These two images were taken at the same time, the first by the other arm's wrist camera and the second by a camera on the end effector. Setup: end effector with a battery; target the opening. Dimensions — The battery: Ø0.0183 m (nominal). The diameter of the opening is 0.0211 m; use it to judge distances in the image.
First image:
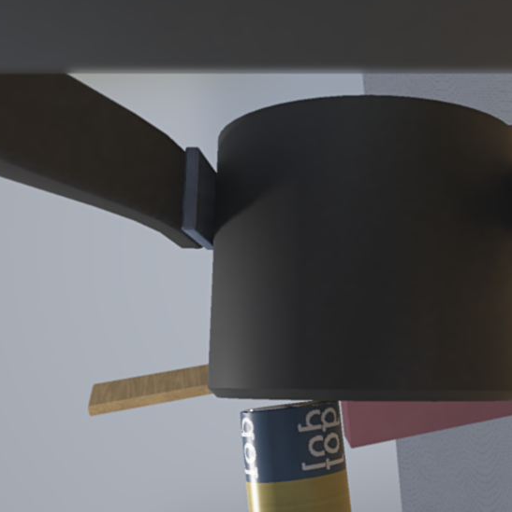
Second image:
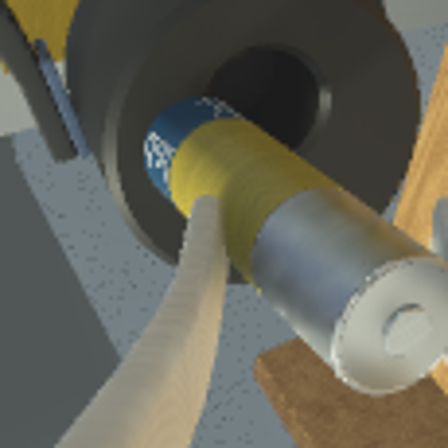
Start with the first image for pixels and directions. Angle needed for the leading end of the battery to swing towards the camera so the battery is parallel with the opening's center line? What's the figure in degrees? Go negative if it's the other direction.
0

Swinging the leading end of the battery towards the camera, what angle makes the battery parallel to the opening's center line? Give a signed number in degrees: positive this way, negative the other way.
0

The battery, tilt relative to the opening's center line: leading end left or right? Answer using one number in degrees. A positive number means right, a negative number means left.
-7

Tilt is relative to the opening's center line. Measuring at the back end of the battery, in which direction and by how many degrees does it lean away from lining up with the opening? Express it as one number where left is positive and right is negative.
-7°

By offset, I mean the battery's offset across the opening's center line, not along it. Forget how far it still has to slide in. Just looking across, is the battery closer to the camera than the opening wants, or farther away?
farther away

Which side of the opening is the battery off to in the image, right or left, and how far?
Left, 14.3 mm

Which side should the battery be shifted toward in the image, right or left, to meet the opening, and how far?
Right, 14.3 mm
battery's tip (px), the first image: (289, 404)
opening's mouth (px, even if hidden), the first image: (367, 398)
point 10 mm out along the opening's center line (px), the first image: (367, 454)
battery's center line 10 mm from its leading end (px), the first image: (295, 460)
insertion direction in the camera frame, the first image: [0.01, -0.98, 0.18]
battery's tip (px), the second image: (193, 147)
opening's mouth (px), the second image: (266, 109)
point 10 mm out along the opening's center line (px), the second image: (286, 129)
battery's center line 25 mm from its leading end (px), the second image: (256, 200)
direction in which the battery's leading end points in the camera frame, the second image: [-0.48, -0.35, 0.80]
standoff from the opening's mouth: 0.12 cm
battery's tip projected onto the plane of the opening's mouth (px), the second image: (192, 144)
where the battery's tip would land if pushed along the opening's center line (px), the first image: (289, 398)
